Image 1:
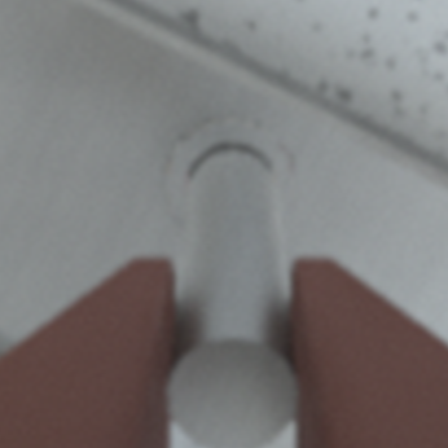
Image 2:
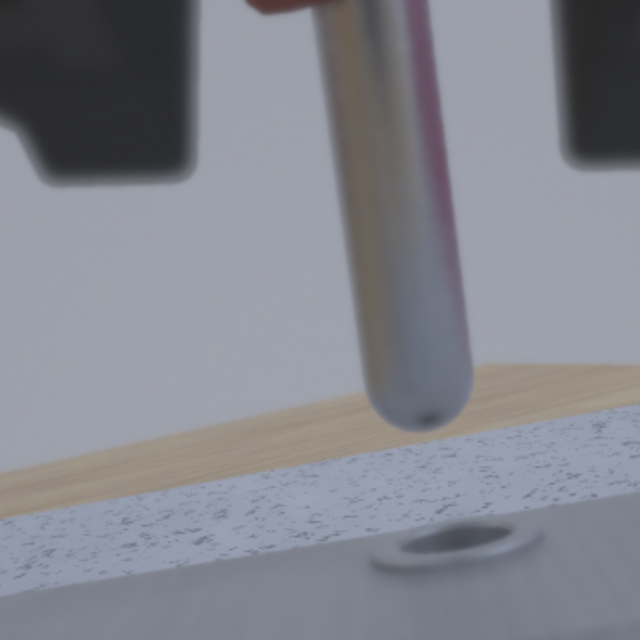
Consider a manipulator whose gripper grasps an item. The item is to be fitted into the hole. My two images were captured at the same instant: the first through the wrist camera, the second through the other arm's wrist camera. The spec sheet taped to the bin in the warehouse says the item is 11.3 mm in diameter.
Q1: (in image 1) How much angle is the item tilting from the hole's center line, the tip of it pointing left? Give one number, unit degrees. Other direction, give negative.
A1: -1
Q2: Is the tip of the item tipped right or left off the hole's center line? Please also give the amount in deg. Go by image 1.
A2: Right, 1°
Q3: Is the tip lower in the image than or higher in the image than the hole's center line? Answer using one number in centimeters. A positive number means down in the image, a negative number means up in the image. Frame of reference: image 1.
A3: -0.29
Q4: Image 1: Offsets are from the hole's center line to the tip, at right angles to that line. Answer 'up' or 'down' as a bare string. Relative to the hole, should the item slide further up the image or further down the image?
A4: down
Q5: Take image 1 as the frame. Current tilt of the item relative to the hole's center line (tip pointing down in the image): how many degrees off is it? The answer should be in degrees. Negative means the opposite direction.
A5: -6
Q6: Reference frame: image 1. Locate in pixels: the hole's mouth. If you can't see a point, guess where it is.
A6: (230, 184)
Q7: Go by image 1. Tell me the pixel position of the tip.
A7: (232, 181)
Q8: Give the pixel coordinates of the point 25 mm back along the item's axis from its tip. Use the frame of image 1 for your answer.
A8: (232, 252)
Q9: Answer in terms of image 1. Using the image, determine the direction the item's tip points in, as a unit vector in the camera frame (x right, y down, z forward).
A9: [0.00, -0.36, 0.93]
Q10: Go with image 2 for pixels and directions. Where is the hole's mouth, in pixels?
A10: (455, 536)
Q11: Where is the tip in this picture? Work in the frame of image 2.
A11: (425, 429)
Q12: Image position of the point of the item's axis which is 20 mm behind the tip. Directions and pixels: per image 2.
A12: (400, 236)
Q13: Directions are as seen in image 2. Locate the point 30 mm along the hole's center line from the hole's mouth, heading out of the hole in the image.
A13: (407, 245)
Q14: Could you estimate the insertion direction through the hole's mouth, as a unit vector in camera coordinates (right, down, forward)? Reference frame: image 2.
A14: [0.17, 0.97, 0.16]
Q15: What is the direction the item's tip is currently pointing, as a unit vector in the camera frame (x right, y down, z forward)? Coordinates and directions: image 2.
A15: [0.14, 0.96, 0.26]
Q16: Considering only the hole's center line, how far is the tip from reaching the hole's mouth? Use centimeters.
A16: 1.11 cm
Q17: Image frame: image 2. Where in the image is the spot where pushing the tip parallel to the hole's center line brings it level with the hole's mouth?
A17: (442, 533)
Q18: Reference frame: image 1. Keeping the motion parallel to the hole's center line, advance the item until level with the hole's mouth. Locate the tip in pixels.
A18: (231, 164)
